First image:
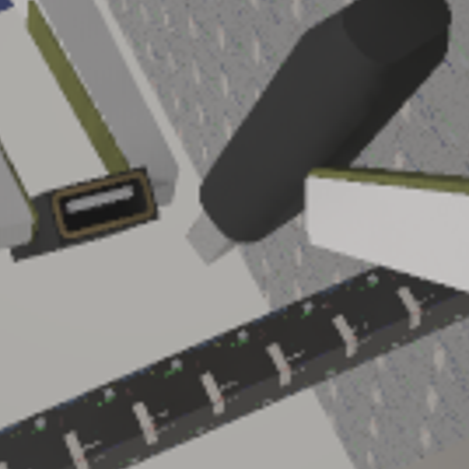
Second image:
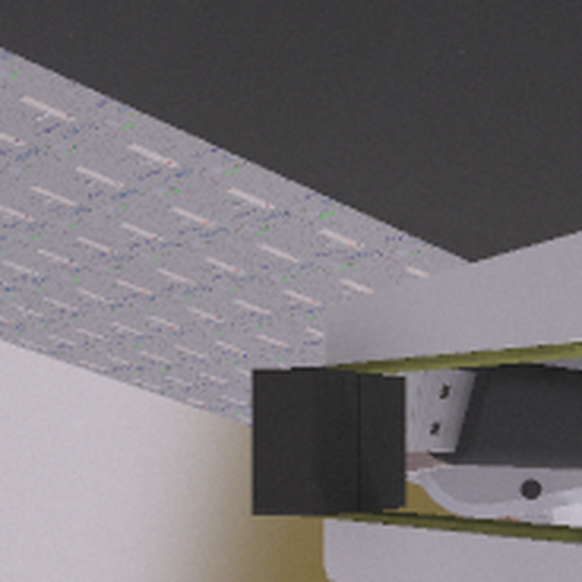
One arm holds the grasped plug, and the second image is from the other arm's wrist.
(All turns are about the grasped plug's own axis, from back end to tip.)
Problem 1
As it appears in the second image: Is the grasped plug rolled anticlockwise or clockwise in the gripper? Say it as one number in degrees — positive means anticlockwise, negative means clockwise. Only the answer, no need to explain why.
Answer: -31
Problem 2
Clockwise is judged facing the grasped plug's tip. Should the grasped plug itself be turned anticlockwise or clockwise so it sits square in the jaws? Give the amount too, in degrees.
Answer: anticlockwise, 31°
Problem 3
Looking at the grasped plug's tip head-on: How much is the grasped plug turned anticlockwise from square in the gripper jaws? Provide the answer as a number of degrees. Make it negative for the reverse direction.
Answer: -31
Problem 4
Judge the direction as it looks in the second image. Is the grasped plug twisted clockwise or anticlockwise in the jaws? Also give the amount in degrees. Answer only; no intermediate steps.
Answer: clockwise, 31°
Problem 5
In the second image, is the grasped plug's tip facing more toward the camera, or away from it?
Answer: toward
